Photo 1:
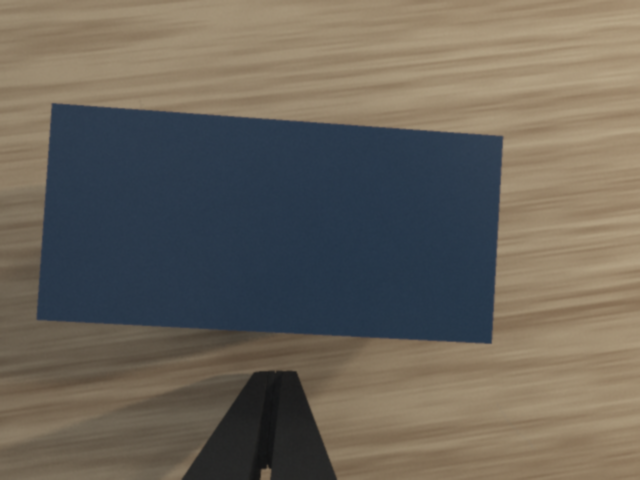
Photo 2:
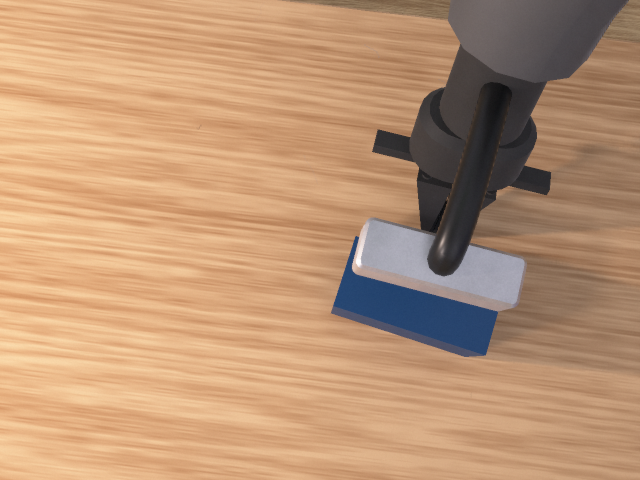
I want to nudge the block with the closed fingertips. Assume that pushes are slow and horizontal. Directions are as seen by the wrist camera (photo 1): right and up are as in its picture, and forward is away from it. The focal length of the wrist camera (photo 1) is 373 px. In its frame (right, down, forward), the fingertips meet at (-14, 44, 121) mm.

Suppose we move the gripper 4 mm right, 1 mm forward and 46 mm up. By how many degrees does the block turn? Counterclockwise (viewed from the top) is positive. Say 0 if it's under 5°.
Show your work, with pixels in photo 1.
The push goes from (275, 376) to (288, 233).
In photo 1, it goes mostly up.
The center of mass is at (284, 230). Projected to the push's height, it's at (288, 233).
The push's line passes through the center of mass.
Pushing up, through the center of mass, slides it with almost no turn.
Answer: 0

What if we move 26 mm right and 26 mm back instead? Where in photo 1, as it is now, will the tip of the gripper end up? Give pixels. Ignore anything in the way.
(367, 414)

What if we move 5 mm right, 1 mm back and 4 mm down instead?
(289, 389)
